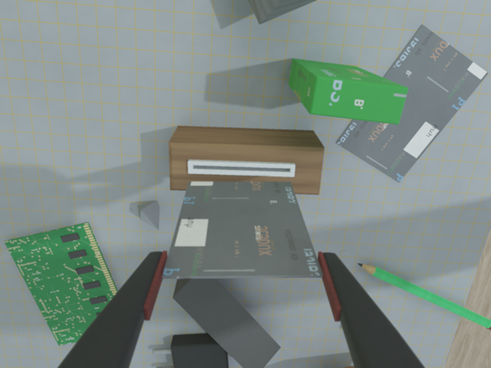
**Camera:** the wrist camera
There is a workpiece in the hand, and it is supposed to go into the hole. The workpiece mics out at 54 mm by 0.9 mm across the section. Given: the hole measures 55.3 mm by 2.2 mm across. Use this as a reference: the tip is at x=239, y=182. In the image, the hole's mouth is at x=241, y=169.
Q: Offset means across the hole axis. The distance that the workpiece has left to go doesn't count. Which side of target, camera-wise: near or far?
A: Far.
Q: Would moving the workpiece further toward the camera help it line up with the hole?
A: Yes
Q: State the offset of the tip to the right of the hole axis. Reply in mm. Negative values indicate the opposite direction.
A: -1
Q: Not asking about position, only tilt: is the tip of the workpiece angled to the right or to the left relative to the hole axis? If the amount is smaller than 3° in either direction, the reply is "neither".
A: neither
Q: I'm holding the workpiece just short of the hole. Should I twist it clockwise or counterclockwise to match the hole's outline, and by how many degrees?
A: Clockwise, 2 degrees.
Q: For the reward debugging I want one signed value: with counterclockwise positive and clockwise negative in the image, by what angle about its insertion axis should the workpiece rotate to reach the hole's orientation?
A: -2°
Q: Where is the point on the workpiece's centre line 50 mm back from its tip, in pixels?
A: x=241, y=226
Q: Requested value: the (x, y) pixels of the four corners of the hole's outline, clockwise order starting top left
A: x=193, y=165, x=290, y=168, x=289, y=172, x=193, y=169
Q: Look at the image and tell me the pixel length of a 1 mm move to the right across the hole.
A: 1.8
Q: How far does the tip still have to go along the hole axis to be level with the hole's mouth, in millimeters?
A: 17 mm
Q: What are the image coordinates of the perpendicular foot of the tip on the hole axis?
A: x=241, y=180
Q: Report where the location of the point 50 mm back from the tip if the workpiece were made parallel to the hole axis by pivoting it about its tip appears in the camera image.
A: x=239, y=226
